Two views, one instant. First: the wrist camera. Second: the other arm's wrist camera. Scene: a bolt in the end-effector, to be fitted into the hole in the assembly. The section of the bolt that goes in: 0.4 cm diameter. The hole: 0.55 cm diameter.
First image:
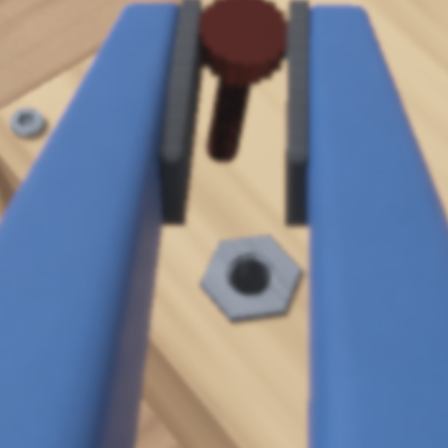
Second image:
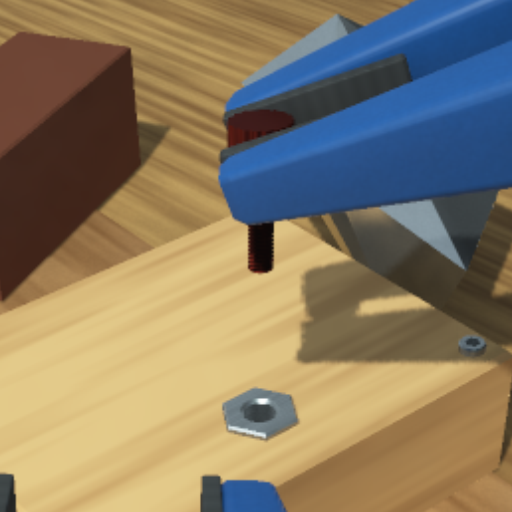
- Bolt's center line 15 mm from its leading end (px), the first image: (236, 72)
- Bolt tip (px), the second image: (260, 268)

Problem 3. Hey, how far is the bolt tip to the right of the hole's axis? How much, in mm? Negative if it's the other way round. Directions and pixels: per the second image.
0.6
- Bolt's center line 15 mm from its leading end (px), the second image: (260, 173)

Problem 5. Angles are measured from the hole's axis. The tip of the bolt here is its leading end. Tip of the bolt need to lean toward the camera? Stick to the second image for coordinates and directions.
No

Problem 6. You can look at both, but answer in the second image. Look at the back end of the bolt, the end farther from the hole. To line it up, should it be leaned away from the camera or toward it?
Toward it
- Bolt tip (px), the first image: (221, 150)
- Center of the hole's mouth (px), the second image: (259, 410)
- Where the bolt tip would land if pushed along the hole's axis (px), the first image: (225, 278)
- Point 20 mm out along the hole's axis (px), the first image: (251, 193)

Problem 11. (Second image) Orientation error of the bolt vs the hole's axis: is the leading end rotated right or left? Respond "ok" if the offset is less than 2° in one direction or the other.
ok
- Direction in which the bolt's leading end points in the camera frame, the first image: [-0.16, 0.61, 0.78]

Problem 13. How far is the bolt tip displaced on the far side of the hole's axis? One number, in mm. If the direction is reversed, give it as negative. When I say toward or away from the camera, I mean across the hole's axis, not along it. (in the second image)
-3.4

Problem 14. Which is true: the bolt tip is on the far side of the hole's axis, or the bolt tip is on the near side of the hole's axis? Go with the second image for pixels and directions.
Near side
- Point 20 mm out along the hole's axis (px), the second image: (257, 311)
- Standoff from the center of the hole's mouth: 30.0 mm
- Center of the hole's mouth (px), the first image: (251, 274)
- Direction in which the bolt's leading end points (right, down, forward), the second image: [0.04, 0.81, 0.59]
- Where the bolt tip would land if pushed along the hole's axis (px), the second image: (263, 422)

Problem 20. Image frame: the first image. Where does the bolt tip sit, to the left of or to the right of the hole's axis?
Left

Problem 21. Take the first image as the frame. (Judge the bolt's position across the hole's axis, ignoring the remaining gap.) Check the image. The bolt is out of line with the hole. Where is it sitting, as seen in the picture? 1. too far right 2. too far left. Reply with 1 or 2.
2
